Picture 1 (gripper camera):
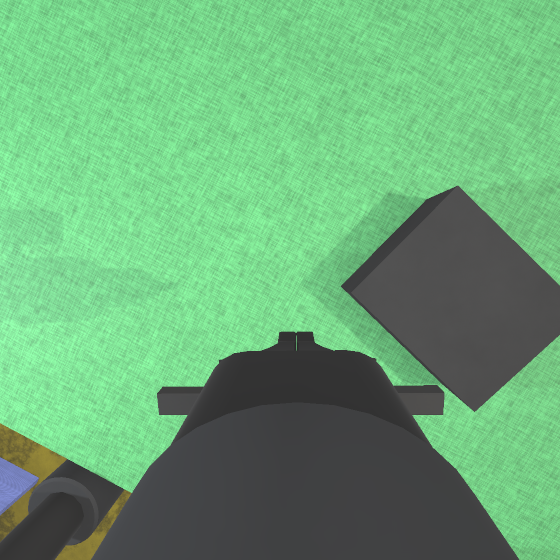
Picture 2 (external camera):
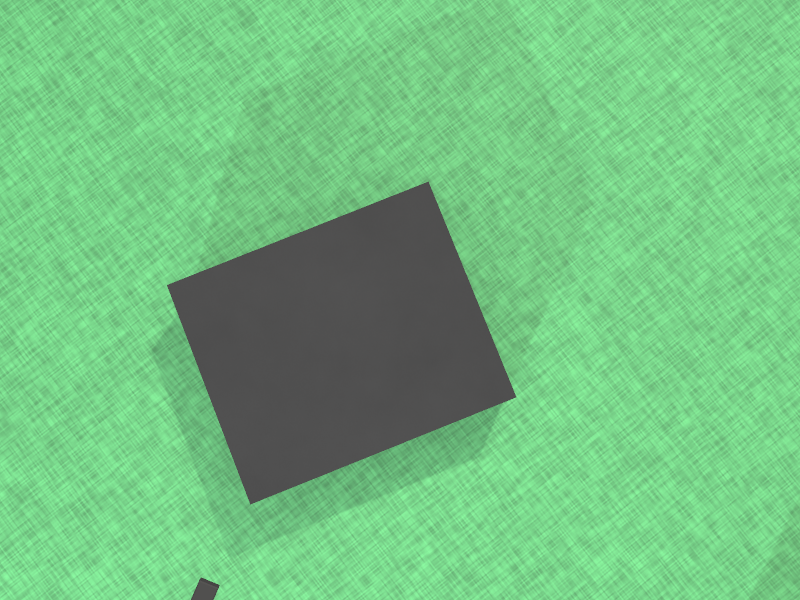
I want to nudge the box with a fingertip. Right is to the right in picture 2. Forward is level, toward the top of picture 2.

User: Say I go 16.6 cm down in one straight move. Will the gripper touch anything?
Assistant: No.
